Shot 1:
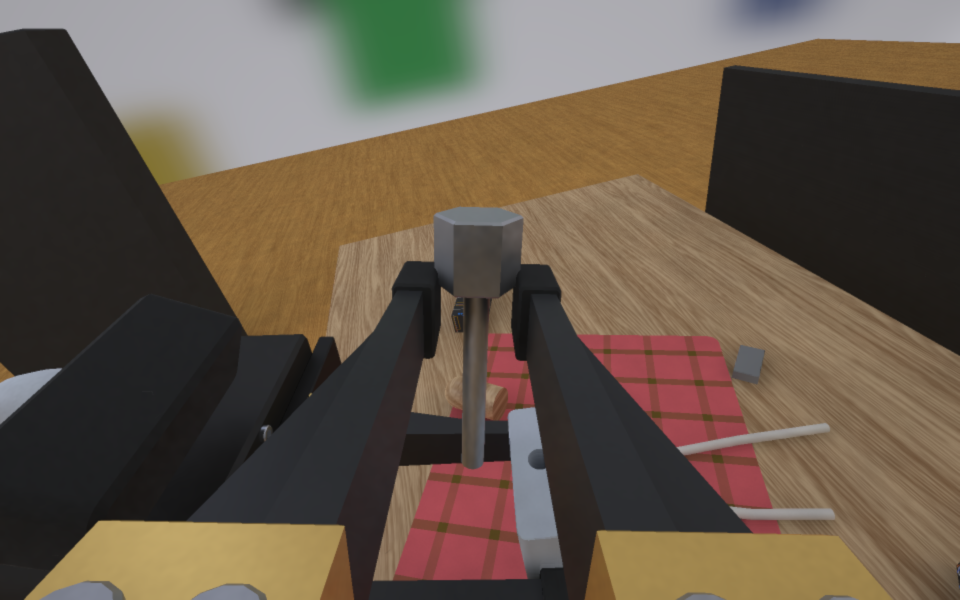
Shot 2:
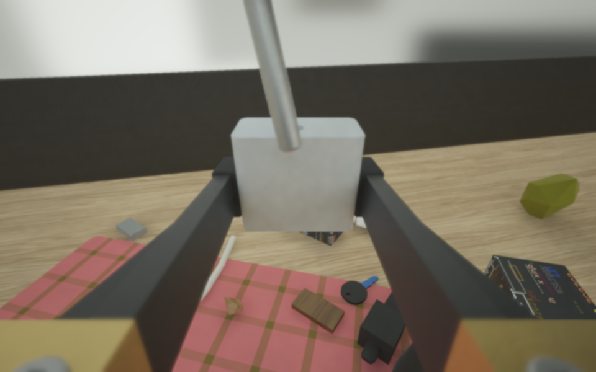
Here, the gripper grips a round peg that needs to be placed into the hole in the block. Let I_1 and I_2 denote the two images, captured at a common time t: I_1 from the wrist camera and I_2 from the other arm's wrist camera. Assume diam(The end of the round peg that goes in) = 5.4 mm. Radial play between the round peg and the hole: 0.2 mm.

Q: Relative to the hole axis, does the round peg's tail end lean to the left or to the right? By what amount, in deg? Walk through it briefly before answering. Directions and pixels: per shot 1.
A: Tip at (472, 463)
50 mm back along its center line: (477, 269)
If it were straight, that would be at (424, 297)
The difference has a component of 55.7 px to the right
At about 5.24 px/mm, that's 55.7 / 5.24 = 10.6 mm
Its tail end leans asin(10.6 / 50) = 12° that way, so its tip points to the left
Answer: Right, 12°
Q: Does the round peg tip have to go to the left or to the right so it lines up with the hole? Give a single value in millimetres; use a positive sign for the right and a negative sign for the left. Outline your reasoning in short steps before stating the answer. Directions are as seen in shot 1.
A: Tip at (472, 463), hole at (539, 458)
Gap along the axis ≈ 0.7 mm
Pushed straight in, it lands at (473, 465)
Its miss has a component of 66.5 px to the left
Scale that way ≈ 4.1 px/mm
Offset = 66.5 / 4.1 = 16.2 mm
Answer: 16.2
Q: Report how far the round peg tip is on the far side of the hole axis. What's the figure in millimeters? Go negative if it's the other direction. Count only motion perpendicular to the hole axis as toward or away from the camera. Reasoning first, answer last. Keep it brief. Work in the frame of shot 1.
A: Shot 1: tip at (472, 463), hole at (539, 458)
Shot 2: tip at (291, 149), hole at (293, 127)
Let g be the gap along the axis, d the offset away from shot 1's camera, and s the offset to the right in shot 1
s ≈ -16.2 mm
In shot 1 it looks 0.7 mm out along the axis: 0.57 g + 0.81 d + 0.1 s = 0.7
In shot 2 it looks -4.7 mm out along the axis: 0.94 g - 0.04 d + 0.33 s = -4.7
Solving: g = 0.8 mm, d = 2.3 mm
Answer: 2.3
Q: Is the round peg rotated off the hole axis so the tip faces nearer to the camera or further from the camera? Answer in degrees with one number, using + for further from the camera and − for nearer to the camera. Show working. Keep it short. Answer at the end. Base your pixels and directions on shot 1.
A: If it were straight, the round peg would be seen about 36° from end-on
It's seen about 47° from end-on
Its tail end leans 47 - 36 = 11° further from the camera, so its tip points nearer to the camera
Answer: -11
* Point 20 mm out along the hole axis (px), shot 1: (531, 402)
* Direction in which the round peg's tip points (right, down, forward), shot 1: [-0.03, 0.92, 0.38]
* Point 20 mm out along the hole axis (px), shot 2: (292, 47)
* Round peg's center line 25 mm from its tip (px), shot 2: (262, 25)
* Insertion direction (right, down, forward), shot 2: [0.00, 0.86, 0.52]
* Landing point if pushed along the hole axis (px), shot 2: (291, 152)
